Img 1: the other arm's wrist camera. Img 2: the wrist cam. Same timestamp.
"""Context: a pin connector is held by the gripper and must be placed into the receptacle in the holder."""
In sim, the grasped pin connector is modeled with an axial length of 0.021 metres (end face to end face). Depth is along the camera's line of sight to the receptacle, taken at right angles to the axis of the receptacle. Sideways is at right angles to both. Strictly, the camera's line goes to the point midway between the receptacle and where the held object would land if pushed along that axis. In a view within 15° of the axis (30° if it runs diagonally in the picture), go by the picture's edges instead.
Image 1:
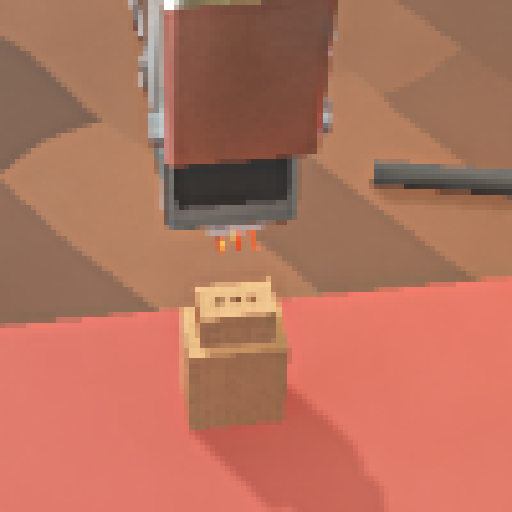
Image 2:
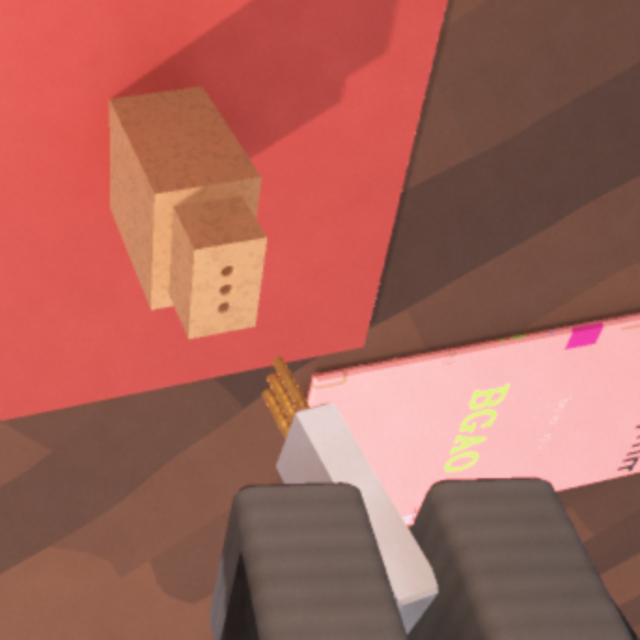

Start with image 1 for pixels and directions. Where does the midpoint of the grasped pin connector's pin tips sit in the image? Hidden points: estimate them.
(238, 249)
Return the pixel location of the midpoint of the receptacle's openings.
(235, 299)
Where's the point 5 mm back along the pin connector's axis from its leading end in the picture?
(235, 228)
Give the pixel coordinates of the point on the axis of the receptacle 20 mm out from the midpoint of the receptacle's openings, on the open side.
(239, 208)
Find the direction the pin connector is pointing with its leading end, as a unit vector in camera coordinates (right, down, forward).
[0.12, 0.47, 0.87]
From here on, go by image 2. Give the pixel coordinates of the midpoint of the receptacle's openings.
(226, 290)
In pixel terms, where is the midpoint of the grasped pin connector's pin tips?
(271, 376)
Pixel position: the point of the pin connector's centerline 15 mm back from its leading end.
(358, 536)
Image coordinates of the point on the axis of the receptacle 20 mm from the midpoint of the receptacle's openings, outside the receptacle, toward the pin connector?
(312, 458)
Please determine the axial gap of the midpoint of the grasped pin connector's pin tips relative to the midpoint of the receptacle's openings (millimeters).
11
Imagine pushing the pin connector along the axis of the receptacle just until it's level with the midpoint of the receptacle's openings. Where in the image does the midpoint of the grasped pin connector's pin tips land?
(227, 289)
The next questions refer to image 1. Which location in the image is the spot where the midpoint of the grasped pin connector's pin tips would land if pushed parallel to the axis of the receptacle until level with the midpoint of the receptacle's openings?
(236, 300)
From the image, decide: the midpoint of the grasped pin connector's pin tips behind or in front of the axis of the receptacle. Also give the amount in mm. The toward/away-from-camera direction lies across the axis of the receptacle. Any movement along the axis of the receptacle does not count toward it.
0 mm
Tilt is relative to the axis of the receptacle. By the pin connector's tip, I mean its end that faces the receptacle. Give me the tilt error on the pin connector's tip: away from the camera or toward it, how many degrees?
Away from the camera, 5.5°
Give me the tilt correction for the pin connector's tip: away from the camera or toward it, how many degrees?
Toward the camera, 5.5°
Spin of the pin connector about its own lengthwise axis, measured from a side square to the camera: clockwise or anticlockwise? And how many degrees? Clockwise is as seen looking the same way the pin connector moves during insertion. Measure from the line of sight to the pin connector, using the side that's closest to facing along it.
Unclear from this view: somewhere between 7.0 deg clockwise and 37.0 deg anticlockwise. I'd look again from closer, or from another side.
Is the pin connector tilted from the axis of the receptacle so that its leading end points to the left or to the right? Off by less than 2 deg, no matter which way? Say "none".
right
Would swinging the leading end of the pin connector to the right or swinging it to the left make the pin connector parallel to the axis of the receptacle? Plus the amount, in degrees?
5.9 deg left
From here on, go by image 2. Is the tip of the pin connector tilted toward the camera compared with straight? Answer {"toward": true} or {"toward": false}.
{"toward": true}
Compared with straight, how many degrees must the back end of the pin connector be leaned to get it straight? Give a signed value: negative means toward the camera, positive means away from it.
-7.9°
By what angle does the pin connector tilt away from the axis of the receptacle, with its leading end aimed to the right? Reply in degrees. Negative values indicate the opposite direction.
-1.4
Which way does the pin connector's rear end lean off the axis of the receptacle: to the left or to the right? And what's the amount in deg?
1.4 deg right
